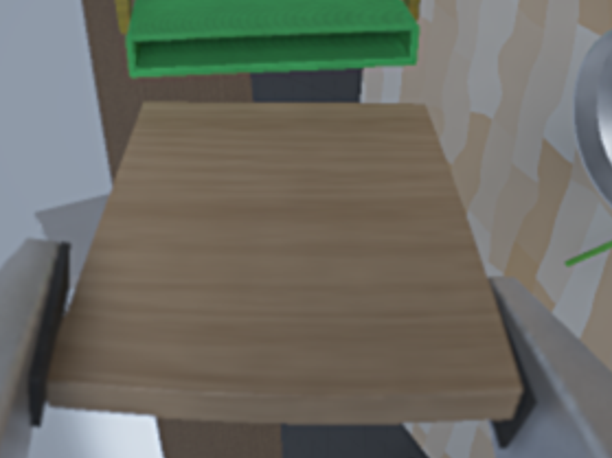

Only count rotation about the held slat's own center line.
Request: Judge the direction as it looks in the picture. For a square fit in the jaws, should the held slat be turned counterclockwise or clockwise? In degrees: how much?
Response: clockwise, 9°
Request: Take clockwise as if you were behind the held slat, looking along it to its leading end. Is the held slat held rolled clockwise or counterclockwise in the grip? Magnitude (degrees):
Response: counterclockwise, 9°
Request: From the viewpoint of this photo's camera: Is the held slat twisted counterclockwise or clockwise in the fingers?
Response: counterclockwise
